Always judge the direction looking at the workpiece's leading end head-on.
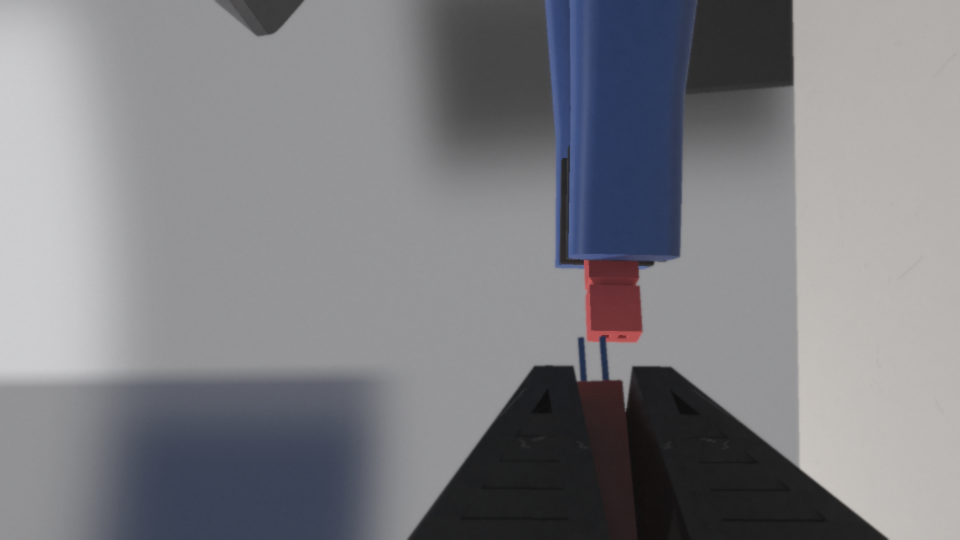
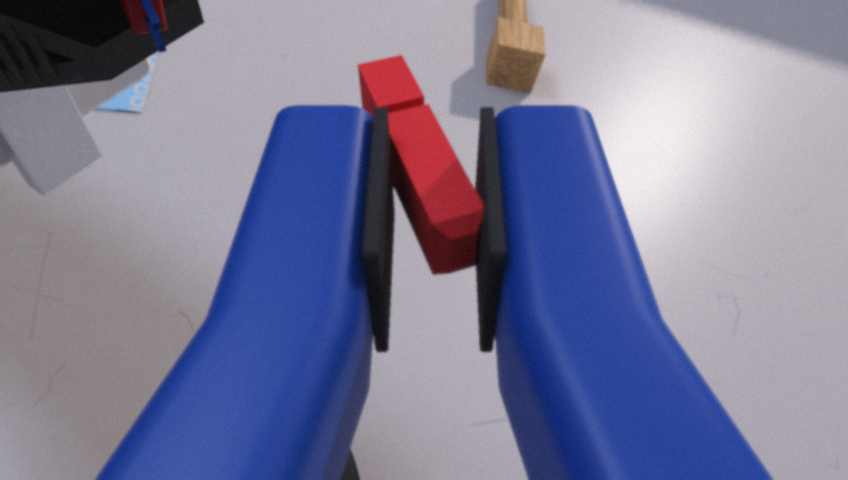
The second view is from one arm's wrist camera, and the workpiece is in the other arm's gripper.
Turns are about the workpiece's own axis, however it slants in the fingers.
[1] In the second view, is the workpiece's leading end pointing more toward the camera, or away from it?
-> Toward
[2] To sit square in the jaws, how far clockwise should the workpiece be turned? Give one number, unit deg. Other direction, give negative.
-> -6
